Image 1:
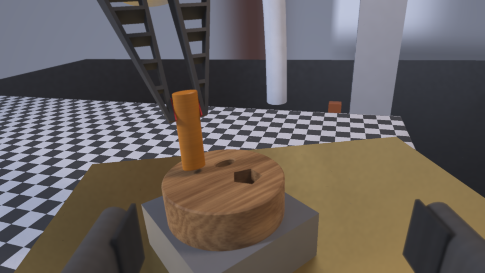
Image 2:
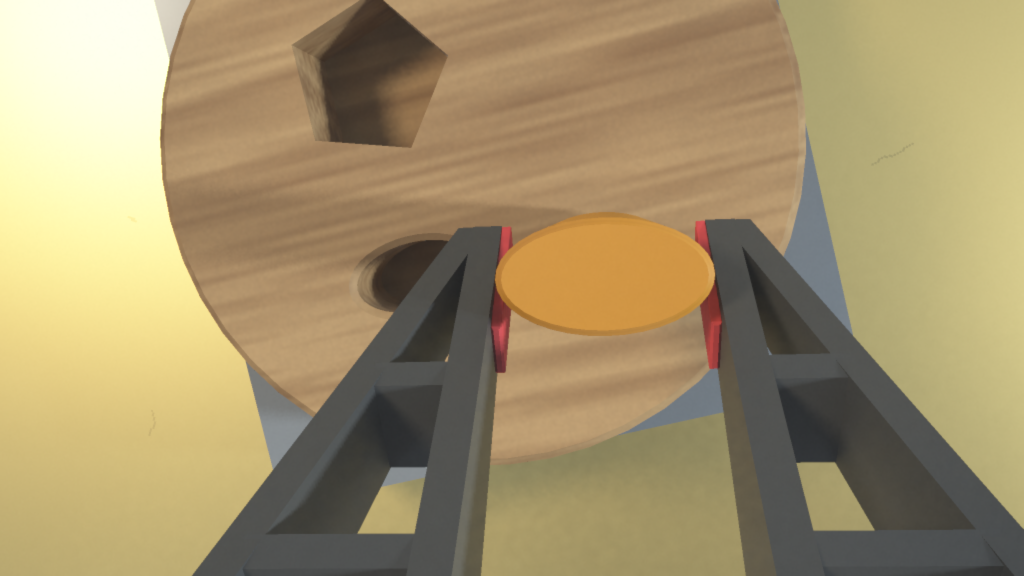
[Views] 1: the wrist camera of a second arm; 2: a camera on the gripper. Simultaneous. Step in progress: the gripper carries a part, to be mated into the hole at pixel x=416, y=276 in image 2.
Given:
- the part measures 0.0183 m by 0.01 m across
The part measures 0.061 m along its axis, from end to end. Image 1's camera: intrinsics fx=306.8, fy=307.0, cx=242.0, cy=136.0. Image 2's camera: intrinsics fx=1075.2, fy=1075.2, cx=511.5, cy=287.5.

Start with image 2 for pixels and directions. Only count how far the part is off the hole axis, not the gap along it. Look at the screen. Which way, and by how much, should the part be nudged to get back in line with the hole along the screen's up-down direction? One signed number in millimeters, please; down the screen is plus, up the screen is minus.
+5 mm
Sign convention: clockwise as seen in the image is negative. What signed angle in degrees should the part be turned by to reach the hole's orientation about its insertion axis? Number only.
12
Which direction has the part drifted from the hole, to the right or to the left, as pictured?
It has drifted to the right.
